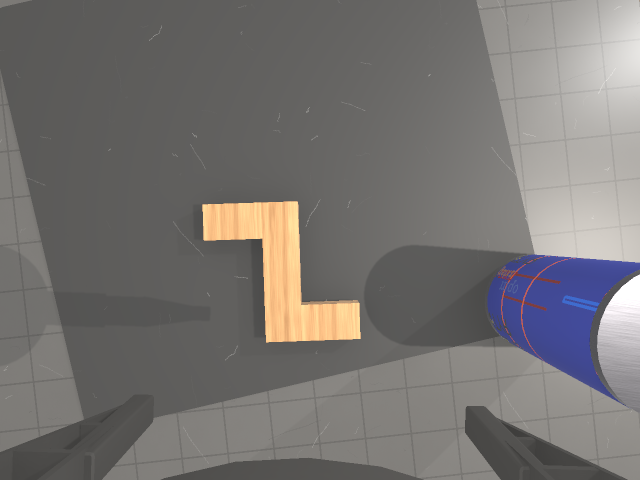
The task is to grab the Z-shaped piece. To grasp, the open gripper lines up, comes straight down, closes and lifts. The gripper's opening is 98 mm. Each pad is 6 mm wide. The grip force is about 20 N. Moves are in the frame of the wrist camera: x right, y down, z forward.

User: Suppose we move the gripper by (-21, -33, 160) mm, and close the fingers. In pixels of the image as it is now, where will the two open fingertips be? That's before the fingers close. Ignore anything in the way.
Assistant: (212, 269) and (355, 274)

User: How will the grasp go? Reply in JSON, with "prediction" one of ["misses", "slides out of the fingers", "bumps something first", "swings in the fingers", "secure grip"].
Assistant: {"prediction": "secure grip"}

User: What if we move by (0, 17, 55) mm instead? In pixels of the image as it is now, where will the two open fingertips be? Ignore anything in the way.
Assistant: (202, 398) and (423, 406)

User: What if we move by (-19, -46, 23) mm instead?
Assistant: (124, 260) and (391, 270)

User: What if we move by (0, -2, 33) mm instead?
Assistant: (186, 369) and (436, 378)

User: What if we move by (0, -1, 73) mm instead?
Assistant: (212, 346) and (414, 353)

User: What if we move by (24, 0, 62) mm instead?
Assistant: (257, 356) and (471, 363)

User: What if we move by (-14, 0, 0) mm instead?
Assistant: (109, 408) and (420, 419)
